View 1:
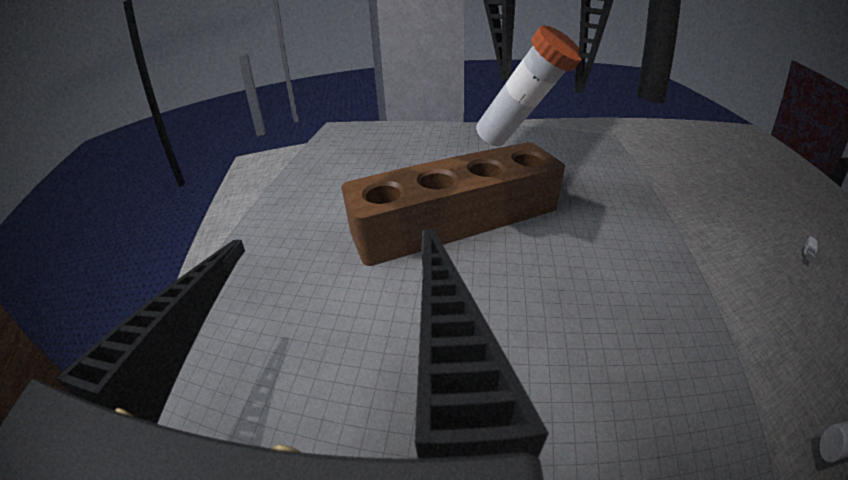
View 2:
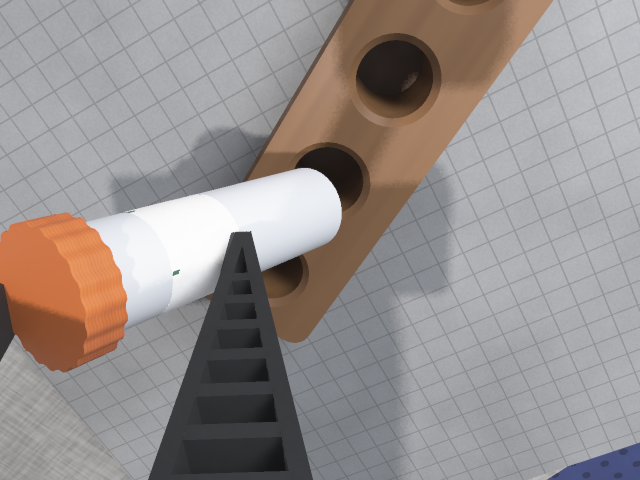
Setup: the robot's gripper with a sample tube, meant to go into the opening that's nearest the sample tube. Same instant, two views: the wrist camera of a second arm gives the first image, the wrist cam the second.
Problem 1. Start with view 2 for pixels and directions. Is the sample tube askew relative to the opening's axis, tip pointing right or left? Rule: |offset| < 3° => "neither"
Right
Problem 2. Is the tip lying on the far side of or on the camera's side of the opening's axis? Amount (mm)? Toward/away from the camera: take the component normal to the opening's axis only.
2.4 mm to the camera's side
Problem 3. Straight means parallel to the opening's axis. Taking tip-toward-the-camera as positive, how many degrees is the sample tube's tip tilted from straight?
-3 degrees
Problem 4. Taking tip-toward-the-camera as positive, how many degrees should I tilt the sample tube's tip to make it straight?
3 degrees
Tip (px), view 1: [490, 133]
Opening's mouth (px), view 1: [486, 167]
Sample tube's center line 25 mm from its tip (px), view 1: [511, 106]
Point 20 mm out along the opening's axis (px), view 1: [487, 139]
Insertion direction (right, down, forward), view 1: [0.04, 0.77, 0.64]
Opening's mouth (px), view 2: [327, 184]
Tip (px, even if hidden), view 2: [310, 207]
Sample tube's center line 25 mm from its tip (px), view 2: [243, 229]
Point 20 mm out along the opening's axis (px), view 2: [324, 209]
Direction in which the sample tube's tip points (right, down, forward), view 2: [0.58, -0.25, 0.78]
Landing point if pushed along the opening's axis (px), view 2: [315, 174]
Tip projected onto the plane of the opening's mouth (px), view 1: [488, 170]
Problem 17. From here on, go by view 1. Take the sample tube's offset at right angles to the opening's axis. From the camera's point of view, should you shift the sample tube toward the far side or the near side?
The far side
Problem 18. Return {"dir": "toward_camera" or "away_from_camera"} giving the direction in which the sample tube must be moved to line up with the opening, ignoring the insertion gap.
{"dir": "away_from_camera"}
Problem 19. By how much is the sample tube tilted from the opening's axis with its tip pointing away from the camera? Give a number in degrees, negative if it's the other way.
22
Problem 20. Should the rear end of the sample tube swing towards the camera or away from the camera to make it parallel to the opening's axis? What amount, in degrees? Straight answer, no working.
22° away
